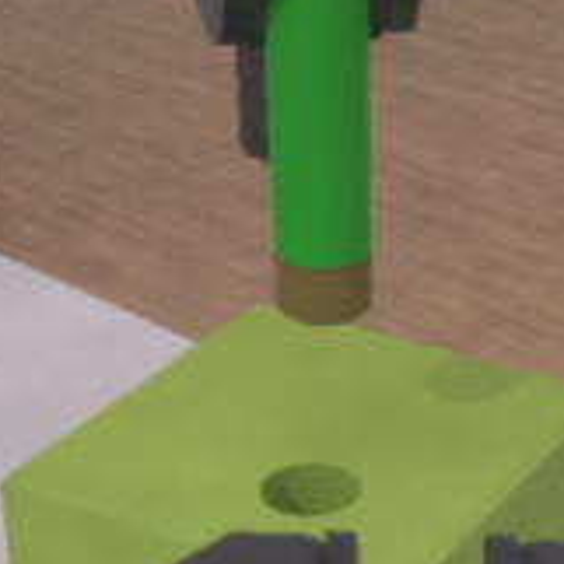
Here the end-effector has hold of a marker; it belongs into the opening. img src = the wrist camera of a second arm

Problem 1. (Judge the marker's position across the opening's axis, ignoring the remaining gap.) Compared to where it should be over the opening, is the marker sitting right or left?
right

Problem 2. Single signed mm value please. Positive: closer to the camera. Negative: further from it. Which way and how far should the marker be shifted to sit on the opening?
5.0
